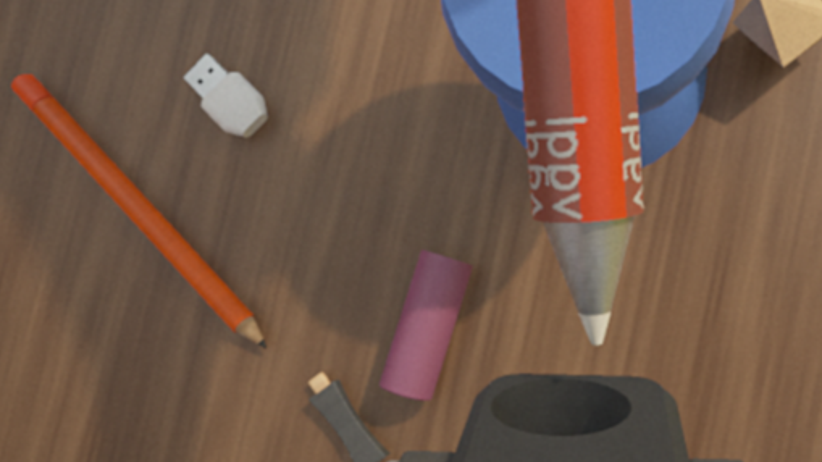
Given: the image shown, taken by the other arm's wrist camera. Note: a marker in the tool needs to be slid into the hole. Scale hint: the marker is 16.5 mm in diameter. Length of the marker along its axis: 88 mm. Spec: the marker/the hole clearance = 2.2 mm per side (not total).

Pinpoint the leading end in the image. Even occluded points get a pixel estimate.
[596, 343]
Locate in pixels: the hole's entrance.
[561, 405]
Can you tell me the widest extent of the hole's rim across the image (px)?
141 px
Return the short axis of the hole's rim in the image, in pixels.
57 px
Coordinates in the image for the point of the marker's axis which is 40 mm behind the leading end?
[578, 77]
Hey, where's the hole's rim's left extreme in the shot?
[491, 403]
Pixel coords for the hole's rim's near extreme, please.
[559, 436]
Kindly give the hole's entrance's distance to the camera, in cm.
12.8 cm
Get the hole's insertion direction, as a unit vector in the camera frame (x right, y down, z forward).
[-0.01, 0.97, 0.23]
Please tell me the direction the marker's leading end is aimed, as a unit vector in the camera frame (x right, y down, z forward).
[0.07, 0.98, 0.17]
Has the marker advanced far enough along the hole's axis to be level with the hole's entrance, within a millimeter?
No
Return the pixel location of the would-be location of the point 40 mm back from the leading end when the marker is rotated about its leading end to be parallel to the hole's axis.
[601, 76]
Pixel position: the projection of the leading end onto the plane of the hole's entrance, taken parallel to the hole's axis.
[595, 391]
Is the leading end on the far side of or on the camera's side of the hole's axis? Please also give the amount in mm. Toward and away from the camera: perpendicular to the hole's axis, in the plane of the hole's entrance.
Far side, 5.3 mm
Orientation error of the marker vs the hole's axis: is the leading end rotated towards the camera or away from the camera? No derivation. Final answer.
Towards
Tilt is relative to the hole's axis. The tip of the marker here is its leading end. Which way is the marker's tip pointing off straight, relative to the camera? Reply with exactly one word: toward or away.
toward
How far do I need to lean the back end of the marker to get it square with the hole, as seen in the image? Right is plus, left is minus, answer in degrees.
5°
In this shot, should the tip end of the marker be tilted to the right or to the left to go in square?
It should be tilted to the left.
